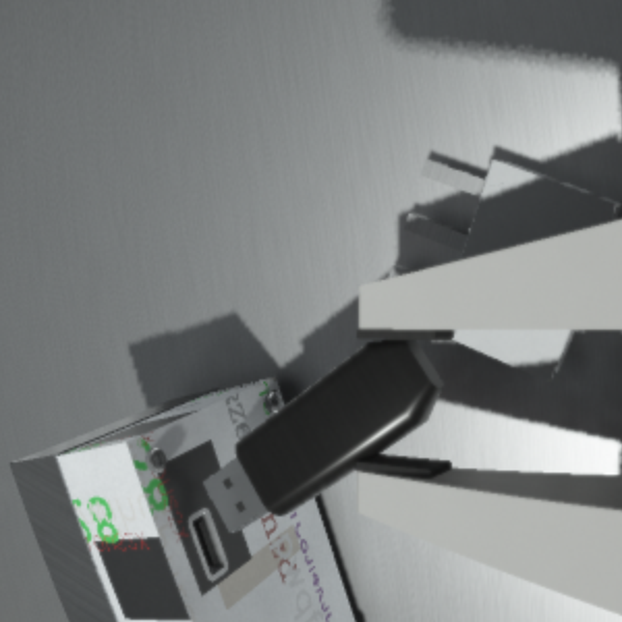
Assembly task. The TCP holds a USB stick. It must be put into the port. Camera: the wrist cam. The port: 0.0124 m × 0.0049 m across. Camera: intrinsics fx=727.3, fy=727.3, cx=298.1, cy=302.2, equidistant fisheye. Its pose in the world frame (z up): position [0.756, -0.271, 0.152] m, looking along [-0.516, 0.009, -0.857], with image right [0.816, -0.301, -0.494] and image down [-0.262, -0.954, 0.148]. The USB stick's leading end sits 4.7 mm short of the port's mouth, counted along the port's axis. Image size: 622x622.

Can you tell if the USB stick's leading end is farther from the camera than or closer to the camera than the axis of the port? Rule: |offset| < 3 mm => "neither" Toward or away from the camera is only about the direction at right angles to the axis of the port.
neither
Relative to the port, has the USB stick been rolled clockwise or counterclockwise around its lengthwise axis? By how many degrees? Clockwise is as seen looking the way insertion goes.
Clockwise, 11°
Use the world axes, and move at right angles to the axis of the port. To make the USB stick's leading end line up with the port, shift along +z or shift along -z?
+z
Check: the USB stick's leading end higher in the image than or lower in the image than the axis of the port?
Higher
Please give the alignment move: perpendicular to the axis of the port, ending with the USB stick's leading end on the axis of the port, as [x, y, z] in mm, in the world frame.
[0.0, -7.2, 2.6]
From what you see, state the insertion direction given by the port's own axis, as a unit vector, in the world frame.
[-1.00, 0.00, 0.00]
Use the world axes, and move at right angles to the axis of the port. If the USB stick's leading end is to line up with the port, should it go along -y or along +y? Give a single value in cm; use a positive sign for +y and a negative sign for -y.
-0.72
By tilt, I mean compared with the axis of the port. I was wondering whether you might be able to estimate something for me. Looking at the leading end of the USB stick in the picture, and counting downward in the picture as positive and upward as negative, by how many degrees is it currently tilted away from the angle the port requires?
+21°
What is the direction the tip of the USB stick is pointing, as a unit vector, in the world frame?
[-0.93, -0.35, 0.11]
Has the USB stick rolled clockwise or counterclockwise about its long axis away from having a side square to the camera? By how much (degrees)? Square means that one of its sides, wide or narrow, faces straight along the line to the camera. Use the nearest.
Clockwise, 11°
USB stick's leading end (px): [222, 506]
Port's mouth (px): [208, 544]
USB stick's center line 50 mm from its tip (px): [414, 369]
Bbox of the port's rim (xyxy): [191, 512, 225, 576]
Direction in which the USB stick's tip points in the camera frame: [-0.71, 0.59, 0.38]
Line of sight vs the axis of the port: 48°
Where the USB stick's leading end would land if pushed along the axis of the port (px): [204, 508]
